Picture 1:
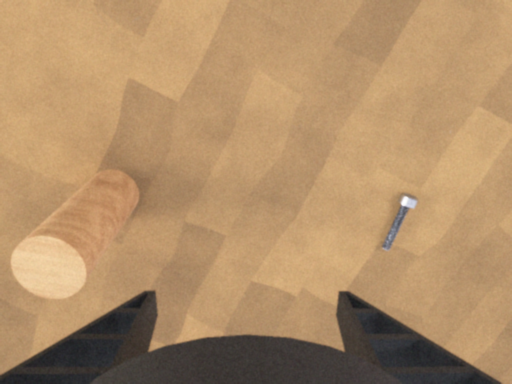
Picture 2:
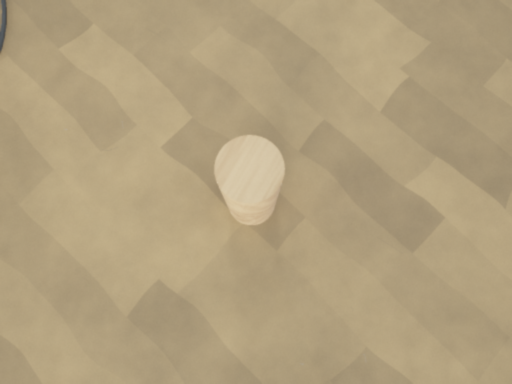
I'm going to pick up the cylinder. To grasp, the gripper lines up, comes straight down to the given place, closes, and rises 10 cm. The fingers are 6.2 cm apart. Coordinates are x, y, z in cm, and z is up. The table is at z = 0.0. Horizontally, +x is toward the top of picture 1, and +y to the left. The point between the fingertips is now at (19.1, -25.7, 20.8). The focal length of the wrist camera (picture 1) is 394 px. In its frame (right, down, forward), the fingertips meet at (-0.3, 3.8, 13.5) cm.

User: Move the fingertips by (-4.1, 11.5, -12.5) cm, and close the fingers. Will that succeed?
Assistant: Yes

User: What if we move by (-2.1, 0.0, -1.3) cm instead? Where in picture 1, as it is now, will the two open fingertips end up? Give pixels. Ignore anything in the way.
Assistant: (169, 326) and (326, 326)

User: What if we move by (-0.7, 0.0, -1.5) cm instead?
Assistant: (166, 294) and (328, 294)
